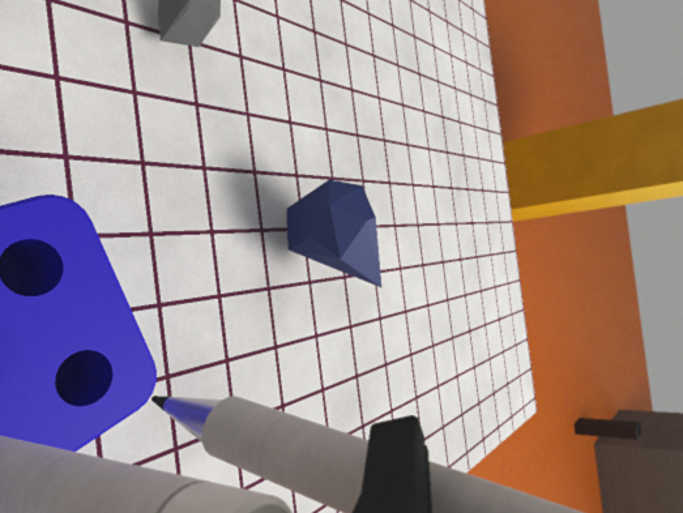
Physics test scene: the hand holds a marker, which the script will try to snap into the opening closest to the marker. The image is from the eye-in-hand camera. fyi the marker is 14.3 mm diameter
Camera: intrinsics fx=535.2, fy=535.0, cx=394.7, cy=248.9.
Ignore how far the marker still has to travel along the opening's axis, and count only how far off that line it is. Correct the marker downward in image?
No
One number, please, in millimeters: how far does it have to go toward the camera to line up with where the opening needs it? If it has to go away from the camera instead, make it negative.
+1.9 mm
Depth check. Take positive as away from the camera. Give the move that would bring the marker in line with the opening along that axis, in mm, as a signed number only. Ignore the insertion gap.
-1.9
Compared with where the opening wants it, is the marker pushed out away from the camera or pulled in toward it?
Pushed out
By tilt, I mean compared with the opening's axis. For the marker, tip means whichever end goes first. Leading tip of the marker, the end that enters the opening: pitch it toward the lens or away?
Away
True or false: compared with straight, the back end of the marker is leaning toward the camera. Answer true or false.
false
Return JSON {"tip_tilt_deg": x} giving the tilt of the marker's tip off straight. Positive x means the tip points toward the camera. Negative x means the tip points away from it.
{"tip_tilt_deg": 7}
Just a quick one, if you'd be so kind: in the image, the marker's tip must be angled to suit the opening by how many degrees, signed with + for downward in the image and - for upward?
+10°
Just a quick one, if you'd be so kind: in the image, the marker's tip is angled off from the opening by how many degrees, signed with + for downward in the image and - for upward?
-10°
